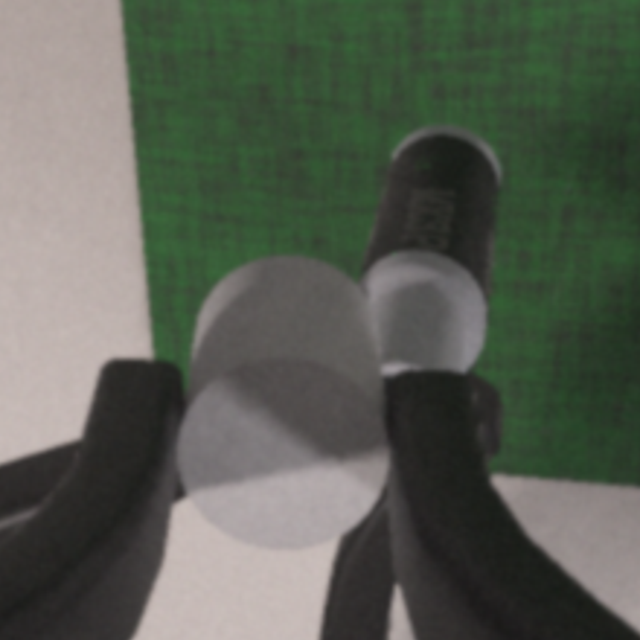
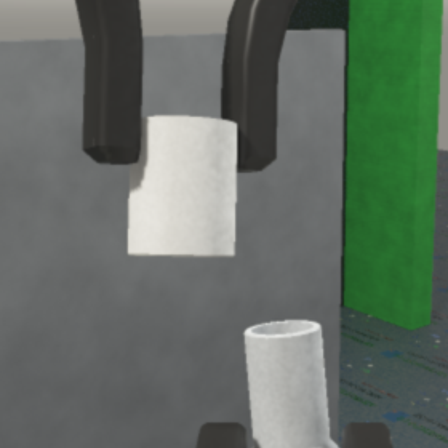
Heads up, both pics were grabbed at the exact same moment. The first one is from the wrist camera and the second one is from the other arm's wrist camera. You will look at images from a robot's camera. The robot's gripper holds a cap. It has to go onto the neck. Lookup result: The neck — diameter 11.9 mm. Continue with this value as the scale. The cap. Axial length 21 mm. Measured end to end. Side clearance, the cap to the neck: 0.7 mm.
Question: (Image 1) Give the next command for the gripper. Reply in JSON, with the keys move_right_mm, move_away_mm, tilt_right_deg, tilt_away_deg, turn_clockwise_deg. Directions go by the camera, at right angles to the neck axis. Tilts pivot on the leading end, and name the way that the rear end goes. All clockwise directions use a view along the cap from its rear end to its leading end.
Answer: {"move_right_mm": 12.2, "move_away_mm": 11.3, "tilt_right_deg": -7, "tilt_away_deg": 4, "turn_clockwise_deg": 0}
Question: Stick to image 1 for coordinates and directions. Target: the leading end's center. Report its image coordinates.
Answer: (287, 340)
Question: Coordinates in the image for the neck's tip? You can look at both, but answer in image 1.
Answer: (399, 417)
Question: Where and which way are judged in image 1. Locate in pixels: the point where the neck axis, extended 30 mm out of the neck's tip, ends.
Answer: (365, 598)
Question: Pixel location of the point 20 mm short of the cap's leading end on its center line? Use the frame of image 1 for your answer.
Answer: (283, 446)
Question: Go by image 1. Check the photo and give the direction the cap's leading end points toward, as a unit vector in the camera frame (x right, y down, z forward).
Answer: [0.01, -0.22, 0.98]
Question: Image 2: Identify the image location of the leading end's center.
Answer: (181, 256)
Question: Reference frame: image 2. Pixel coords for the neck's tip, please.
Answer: (282, 328)
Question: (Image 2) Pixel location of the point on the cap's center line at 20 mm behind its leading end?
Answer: (184, 132)
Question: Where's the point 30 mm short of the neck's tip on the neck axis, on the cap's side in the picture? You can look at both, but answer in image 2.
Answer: (266, 133)
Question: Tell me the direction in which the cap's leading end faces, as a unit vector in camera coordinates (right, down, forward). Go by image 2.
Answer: [-0.02, 1.00, -0.05]
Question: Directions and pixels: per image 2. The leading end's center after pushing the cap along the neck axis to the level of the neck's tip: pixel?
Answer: (187, 328)
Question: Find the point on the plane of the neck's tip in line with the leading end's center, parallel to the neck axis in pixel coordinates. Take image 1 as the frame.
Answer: (306, 285)
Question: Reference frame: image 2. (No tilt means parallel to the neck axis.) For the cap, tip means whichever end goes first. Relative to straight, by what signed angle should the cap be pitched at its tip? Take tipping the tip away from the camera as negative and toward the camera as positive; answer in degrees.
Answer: -5.8°
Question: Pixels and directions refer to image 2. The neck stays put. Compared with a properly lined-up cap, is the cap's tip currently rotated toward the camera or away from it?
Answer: The tip is rotated 5.8° toward the camera.
